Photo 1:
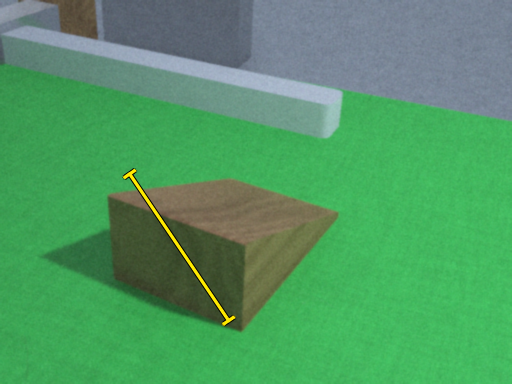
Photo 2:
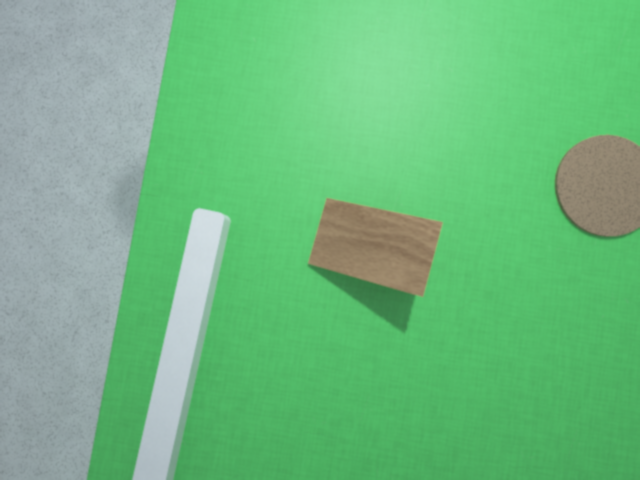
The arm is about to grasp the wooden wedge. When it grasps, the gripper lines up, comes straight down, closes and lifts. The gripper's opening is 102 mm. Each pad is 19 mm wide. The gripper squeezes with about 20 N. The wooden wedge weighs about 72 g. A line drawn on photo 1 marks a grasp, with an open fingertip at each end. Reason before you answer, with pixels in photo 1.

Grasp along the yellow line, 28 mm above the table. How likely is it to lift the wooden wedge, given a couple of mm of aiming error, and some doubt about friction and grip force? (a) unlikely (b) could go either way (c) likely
Open fingertips: [129, 173] and [228, 320]
Way in: clear.
The fingers overlap it by 11 mm from their tips.
They meet a corner or a slope.
That's too steep for friction to hold.
Answer: a
